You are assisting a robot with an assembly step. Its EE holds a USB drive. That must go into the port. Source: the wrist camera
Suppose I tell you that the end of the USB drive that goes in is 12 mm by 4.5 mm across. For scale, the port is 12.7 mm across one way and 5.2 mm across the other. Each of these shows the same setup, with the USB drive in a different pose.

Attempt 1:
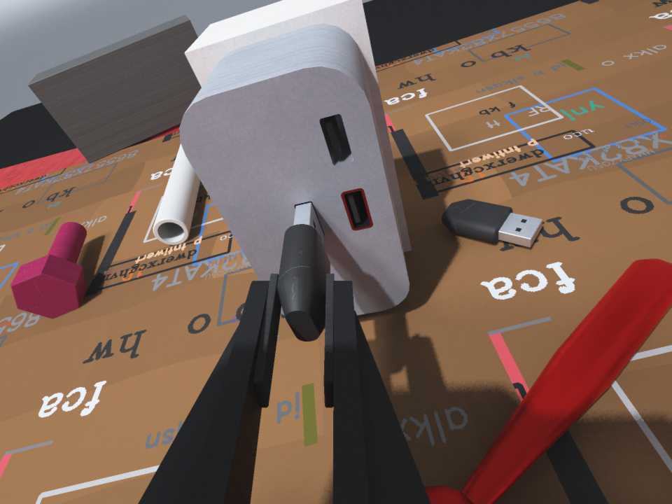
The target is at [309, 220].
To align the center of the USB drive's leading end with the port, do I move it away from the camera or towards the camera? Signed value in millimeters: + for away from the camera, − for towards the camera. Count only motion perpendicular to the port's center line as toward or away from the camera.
0
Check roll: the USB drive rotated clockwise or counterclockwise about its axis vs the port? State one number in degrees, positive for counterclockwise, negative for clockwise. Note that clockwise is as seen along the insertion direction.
0

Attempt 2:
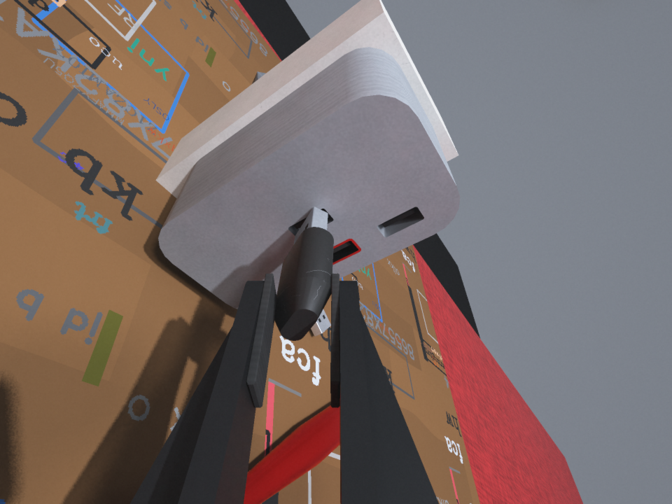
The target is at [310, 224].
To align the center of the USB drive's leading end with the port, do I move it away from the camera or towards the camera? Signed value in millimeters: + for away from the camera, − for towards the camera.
0
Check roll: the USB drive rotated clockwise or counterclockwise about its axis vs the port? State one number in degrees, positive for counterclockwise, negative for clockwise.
26

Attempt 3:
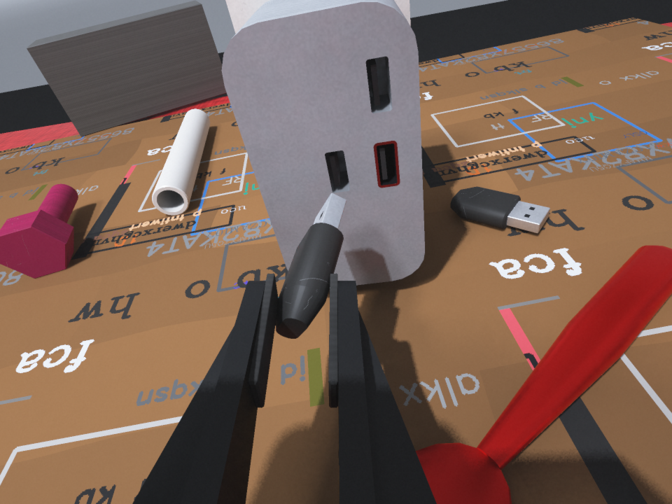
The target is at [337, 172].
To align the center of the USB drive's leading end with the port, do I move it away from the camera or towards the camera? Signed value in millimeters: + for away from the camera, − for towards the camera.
-6
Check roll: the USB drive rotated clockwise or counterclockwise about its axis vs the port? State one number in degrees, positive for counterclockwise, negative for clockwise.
-35

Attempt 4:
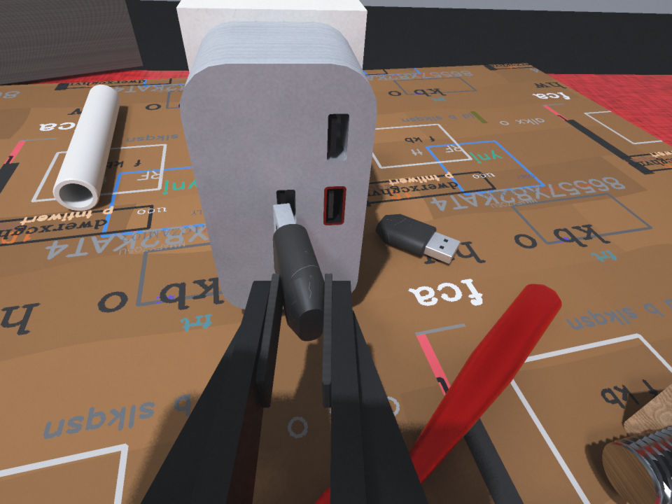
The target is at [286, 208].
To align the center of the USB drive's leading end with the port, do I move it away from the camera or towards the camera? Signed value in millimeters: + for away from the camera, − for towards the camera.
-1
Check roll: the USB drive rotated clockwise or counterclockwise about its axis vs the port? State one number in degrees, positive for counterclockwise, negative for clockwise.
-2

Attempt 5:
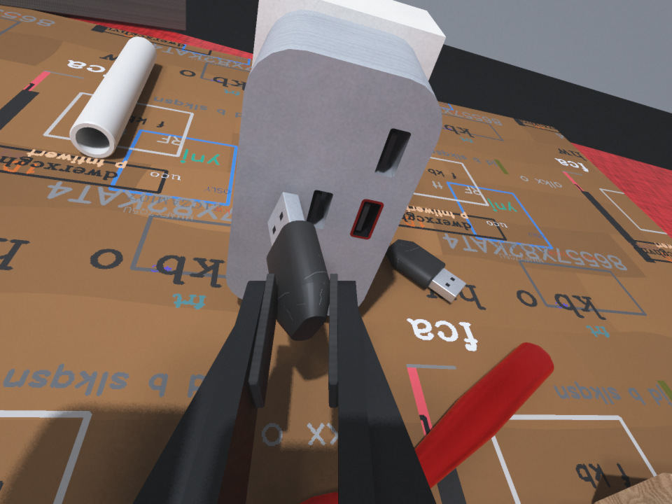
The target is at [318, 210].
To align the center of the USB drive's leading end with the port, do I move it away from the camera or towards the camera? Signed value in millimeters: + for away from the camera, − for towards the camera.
0
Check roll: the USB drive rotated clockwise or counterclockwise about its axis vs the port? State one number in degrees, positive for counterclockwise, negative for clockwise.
-12

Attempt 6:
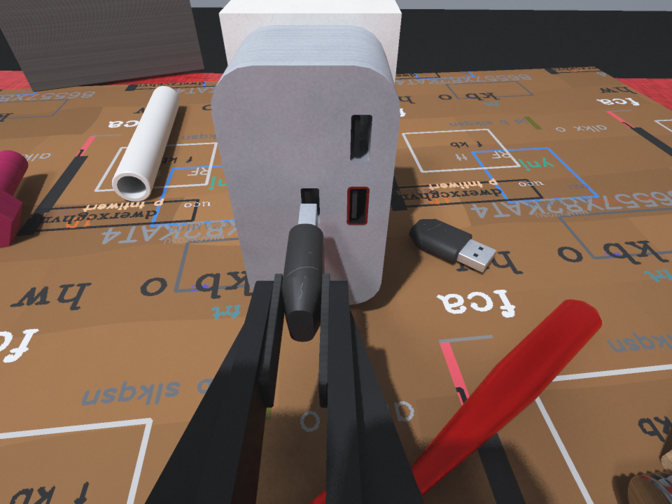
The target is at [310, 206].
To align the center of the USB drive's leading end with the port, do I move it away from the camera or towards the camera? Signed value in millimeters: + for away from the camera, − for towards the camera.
0
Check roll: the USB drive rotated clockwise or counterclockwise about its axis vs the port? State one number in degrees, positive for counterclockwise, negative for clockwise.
0

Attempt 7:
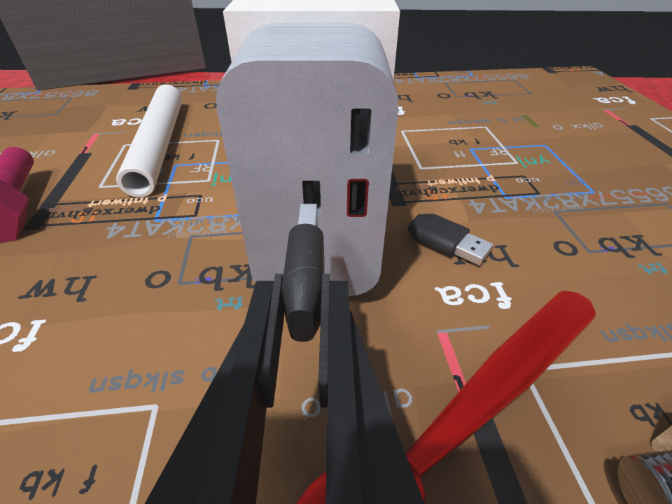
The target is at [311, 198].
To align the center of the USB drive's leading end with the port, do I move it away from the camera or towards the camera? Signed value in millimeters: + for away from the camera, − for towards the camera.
0
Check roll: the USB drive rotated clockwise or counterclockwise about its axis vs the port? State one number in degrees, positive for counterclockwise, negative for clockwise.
0

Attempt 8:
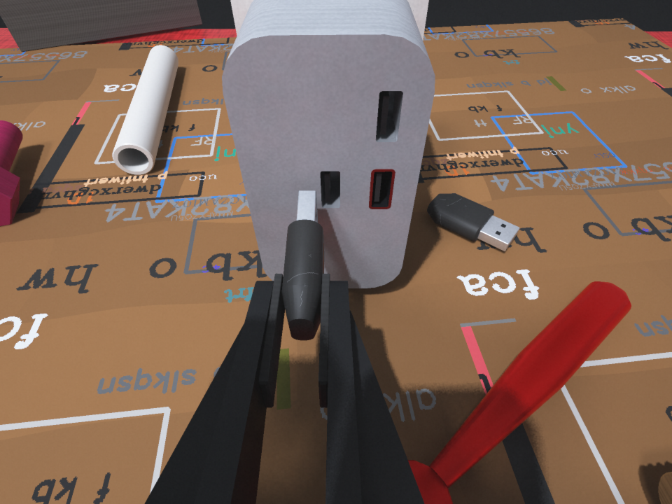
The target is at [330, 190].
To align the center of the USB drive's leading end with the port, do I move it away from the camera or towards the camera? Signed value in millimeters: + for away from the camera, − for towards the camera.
-3
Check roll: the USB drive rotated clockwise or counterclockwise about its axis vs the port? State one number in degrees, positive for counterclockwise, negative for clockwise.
0
